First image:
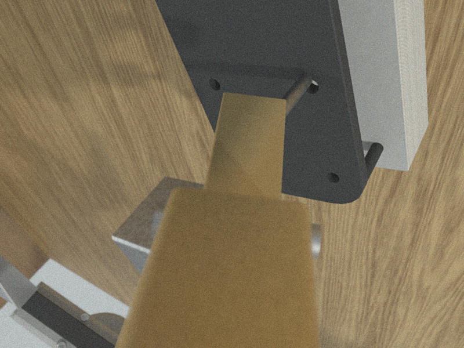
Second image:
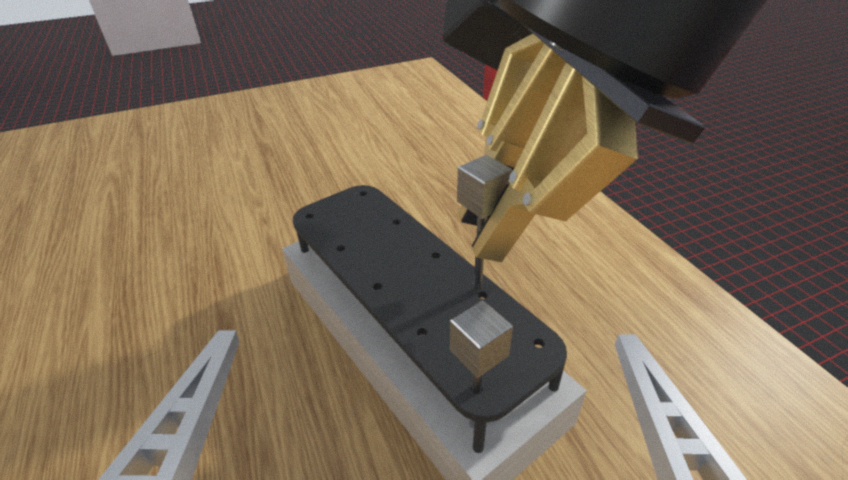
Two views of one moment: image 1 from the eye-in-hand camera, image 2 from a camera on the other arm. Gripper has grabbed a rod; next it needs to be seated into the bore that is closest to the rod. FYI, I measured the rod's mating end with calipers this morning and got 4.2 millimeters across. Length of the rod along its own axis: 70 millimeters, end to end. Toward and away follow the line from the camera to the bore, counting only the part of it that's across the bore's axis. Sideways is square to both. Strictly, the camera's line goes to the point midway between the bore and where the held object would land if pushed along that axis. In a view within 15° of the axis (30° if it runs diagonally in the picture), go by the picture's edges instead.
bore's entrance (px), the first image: (310, 86)
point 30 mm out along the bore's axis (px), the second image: (486, 249)
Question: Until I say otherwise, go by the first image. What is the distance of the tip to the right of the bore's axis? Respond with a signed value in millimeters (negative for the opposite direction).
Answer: -2.6
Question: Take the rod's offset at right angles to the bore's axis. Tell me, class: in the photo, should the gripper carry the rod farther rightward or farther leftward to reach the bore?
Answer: It should carry it farther rightward.
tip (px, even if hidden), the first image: (306, 77)
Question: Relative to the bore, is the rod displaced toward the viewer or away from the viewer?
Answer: Toward the viewer
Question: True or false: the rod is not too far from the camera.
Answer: True
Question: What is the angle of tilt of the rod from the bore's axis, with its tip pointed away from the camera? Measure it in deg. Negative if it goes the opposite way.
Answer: 0.0
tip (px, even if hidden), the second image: (477, 288)
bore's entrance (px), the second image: (482, 295)
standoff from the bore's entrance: 1.5 mm
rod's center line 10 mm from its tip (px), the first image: (290, 97)
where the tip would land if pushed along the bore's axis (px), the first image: (308, 75)
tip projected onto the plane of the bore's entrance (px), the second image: (477, 290)
